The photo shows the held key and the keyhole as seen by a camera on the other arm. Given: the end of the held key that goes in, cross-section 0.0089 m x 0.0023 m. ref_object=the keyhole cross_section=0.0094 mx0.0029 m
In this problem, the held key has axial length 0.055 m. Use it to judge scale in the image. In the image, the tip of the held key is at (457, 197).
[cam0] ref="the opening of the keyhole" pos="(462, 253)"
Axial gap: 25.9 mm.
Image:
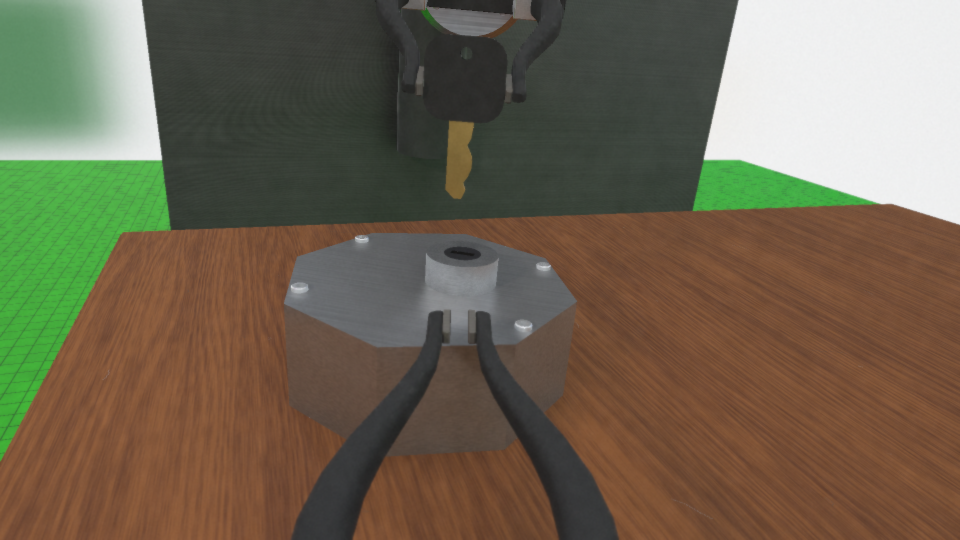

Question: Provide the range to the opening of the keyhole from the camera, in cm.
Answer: 23.9 cm

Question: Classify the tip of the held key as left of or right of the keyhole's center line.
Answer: Left

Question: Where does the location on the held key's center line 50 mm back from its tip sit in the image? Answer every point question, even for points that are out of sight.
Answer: (466, 52)

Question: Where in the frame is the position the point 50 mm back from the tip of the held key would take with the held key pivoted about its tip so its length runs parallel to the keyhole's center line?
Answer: (466, 52)

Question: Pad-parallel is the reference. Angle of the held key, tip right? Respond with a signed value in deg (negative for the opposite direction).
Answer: 1

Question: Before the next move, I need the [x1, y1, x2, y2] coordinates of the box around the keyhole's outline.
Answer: [450, 250, 474, 256]

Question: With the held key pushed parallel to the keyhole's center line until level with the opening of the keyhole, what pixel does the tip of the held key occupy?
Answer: (453, 263)

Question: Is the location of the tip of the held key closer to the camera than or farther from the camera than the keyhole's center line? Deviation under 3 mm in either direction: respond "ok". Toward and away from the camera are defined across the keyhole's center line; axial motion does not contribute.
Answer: Closer

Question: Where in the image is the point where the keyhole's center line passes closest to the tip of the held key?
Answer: (466, 190)
